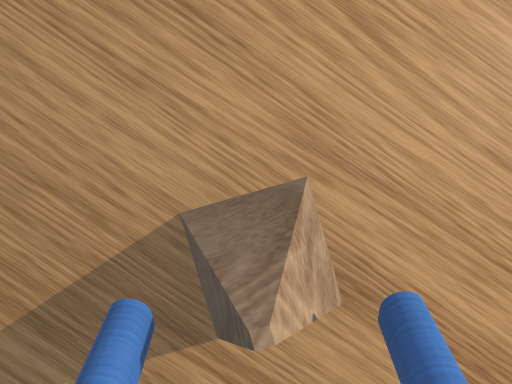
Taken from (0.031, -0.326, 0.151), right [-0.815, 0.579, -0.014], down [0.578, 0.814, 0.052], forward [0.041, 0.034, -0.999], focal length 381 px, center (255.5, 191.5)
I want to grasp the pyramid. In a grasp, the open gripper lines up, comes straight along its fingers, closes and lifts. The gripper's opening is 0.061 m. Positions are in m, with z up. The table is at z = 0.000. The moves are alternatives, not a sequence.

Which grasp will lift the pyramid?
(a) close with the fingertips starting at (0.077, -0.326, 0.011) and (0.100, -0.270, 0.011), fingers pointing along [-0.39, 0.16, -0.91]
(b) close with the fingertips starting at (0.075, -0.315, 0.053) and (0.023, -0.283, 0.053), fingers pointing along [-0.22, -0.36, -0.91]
(b)

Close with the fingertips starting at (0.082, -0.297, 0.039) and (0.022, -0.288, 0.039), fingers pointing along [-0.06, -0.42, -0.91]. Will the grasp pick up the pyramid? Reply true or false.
true
